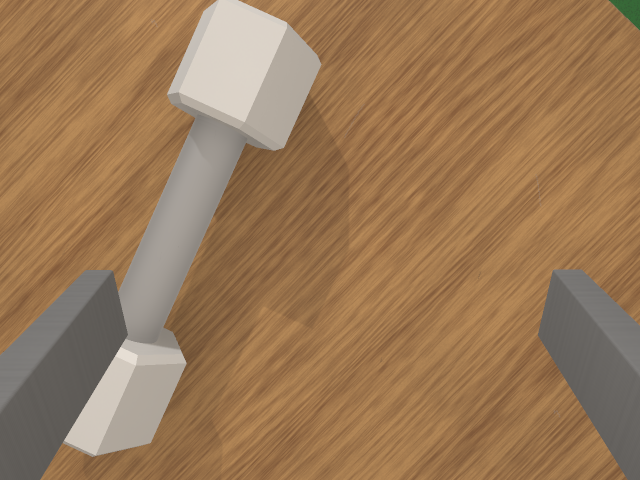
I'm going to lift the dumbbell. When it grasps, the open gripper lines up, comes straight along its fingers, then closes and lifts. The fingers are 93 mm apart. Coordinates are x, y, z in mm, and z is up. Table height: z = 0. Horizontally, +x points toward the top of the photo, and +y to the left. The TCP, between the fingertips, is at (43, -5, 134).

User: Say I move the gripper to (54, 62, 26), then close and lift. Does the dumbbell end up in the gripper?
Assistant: No.

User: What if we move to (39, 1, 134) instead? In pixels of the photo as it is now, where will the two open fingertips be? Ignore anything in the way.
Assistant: (96, 321) and (519, 321)

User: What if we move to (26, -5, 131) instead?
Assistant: (127, 374) and (537, 376)
